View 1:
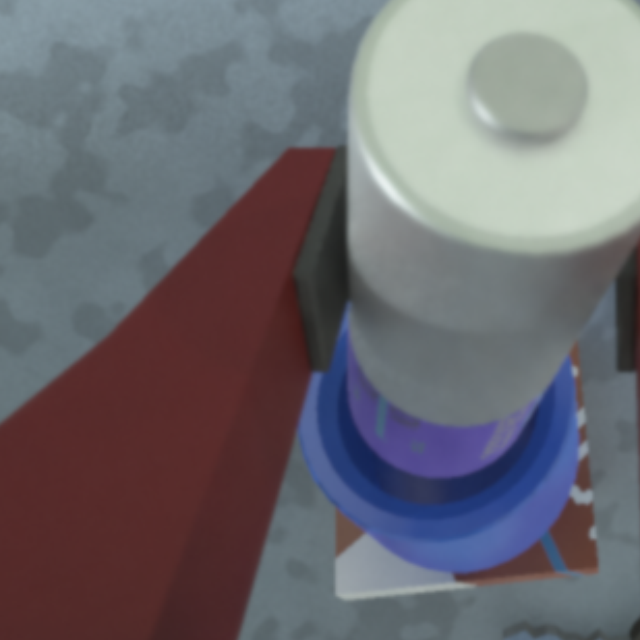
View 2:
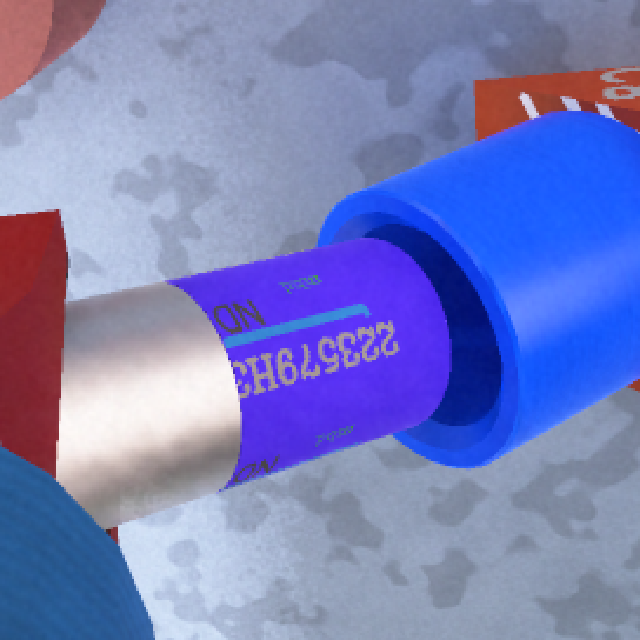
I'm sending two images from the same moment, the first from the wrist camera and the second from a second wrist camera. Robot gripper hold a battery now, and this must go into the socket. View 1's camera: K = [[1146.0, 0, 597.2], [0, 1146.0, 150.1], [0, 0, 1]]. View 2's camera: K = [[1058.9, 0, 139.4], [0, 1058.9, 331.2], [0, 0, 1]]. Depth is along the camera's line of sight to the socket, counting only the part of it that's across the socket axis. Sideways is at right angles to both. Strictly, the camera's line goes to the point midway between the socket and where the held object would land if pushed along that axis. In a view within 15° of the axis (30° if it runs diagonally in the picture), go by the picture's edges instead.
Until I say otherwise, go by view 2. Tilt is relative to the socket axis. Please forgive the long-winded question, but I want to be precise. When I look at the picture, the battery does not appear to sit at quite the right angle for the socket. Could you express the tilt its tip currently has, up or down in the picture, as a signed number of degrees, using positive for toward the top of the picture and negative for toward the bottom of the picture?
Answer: -8°

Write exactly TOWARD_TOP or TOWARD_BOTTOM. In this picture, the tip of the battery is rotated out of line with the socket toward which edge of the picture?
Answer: TOWARD_BOTTOM

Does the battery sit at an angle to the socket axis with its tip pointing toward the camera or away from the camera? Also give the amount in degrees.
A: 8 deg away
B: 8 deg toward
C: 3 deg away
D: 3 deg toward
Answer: A

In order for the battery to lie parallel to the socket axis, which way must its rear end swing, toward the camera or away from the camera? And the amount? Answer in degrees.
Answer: away, 8 deg

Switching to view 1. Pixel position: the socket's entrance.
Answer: (436,396)

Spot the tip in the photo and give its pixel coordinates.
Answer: (441,384)

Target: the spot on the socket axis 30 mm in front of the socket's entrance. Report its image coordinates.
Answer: (395,314)

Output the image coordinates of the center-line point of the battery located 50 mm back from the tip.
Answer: (489,218)

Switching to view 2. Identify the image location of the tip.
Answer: (380,333)

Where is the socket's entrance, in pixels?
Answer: (405,333)

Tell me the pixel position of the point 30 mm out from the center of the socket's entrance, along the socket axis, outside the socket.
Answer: (173,446)

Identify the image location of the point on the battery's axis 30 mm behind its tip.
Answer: (141,399)

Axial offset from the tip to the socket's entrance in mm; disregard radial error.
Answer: 3 mm

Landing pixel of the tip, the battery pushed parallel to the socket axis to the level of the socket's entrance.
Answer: (401,323)

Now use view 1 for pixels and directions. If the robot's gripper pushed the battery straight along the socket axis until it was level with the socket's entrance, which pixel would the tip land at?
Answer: (444,391)

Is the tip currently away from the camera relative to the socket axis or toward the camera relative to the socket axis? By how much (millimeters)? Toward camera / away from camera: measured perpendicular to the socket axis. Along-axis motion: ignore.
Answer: 0 mm
